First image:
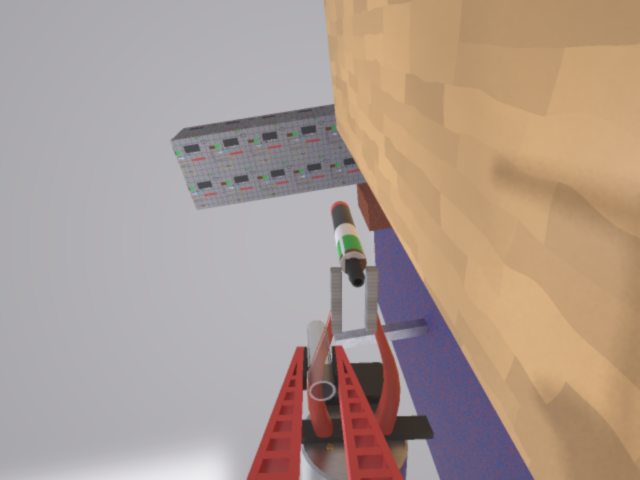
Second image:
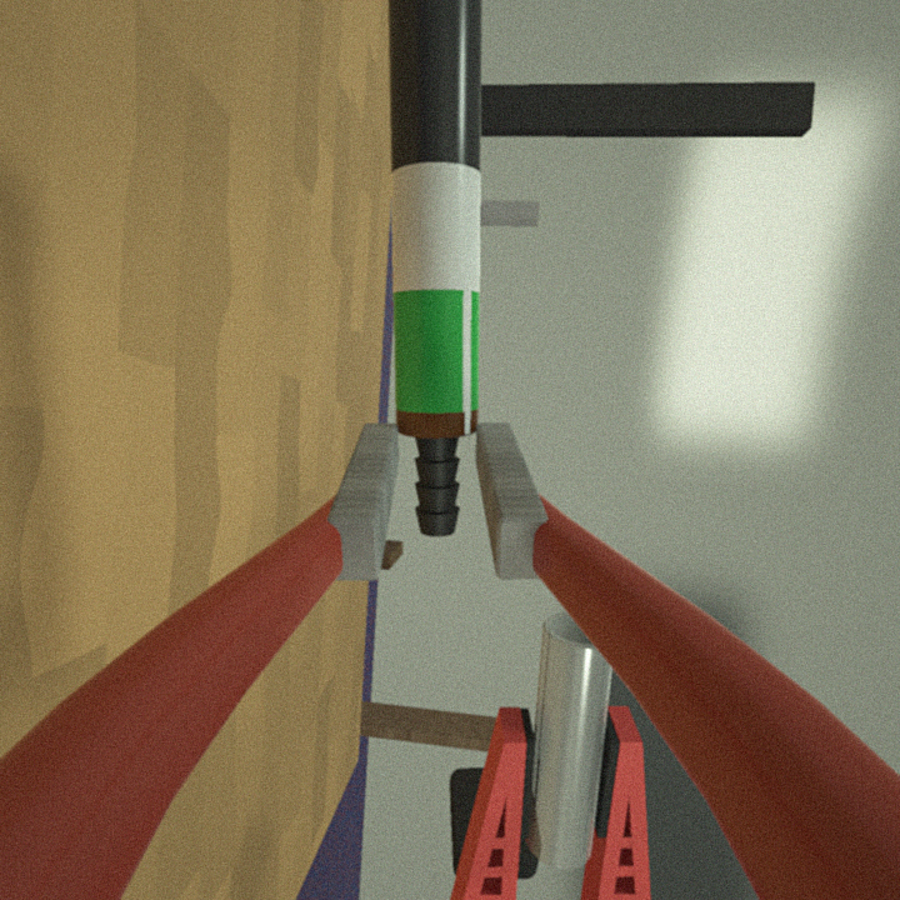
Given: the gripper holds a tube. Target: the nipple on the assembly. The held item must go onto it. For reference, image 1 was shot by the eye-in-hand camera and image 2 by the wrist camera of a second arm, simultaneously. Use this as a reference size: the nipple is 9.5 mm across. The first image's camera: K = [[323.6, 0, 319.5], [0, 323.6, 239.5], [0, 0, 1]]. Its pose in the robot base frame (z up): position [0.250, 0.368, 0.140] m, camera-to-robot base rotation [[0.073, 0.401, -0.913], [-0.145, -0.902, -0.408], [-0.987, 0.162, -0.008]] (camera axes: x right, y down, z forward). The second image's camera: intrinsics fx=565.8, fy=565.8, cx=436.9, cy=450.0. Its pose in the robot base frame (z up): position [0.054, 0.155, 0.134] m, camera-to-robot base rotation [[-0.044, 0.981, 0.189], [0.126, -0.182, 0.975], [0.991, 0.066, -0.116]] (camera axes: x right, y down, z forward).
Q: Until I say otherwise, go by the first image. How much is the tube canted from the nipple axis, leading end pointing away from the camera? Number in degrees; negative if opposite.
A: 0

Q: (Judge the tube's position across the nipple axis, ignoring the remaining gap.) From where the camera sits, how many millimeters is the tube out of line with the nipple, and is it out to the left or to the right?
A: 26.8 mm, to the left

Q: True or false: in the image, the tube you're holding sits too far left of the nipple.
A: True

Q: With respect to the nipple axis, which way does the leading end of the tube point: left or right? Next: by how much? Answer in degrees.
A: 3 degrees left

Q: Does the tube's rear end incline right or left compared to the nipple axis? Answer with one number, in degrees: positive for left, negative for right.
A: -3

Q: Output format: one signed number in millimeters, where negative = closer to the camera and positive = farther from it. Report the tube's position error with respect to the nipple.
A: 21.9

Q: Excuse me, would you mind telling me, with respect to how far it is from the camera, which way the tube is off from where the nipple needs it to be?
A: Too far from the camera

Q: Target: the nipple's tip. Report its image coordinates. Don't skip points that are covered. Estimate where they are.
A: (357, 281)

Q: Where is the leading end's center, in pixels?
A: (316, 328)

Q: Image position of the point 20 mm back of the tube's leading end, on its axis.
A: (318, 354)

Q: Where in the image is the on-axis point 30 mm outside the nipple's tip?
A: (366, 314)

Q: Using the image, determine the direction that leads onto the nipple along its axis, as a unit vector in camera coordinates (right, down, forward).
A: [-0.03, -0.41, 0.91]

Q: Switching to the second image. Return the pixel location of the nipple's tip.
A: (437, 531)

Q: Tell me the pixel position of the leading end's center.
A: (579, 628)

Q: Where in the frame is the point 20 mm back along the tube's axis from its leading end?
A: (568, 731)

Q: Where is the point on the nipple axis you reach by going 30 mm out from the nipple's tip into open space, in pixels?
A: (438, 660)

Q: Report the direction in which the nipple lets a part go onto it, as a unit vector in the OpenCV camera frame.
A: [0.00, -0.98, -0.18]

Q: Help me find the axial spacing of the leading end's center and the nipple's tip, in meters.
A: 0.0093

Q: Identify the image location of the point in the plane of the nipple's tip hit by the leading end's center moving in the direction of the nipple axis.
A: (581, 577)

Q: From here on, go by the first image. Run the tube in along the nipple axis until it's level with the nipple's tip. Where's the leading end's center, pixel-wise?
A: (316, 318)

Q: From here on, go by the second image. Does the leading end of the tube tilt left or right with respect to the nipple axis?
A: Right

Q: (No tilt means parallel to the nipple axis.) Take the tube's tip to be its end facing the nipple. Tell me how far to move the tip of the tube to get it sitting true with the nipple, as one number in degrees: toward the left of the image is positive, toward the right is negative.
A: 3°

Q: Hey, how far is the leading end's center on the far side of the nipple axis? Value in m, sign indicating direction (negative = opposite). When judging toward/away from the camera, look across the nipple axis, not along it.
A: -0.0216
